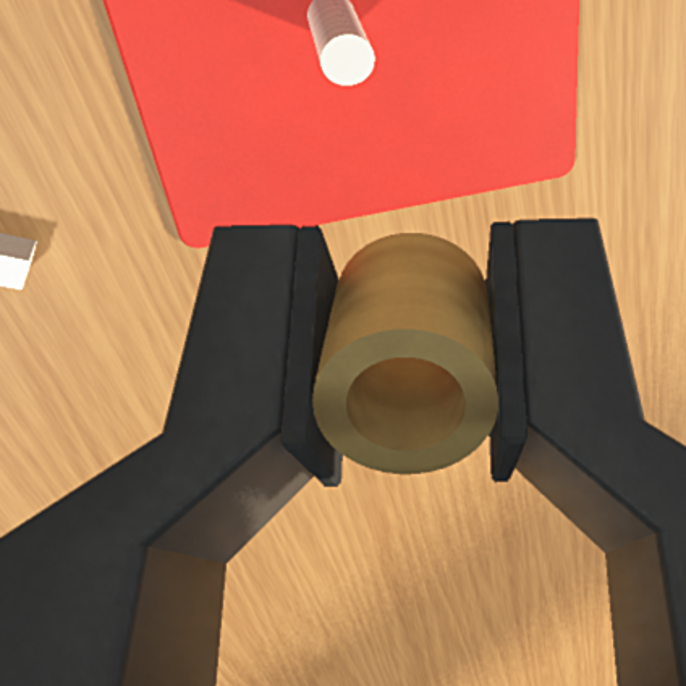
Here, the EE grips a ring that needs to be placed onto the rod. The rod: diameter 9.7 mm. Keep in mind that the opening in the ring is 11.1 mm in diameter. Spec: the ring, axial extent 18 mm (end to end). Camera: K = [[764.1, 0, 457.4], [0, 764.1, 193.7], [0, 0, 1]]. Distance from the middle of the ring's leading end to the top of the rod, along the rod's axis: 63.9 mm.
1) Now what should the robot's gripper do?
Tilt the ring's tail end 12° to the right and 10° further from the camera, pivoting on its leading end. Shift the ring 0.2 cm to the right and 0.3 cm nearer to the camera. Then push it straight on.
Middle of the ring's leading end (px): (412, 297)
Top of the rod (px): (347, 60)
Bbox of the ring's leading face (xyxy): [336, 231, 487, 358]
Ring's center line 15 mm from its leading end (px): (407, 382)
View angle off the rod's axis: 23°
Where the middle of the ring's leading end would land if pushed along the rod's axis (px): (340, 79)
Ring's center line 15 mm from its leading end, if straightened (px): (443, 392)
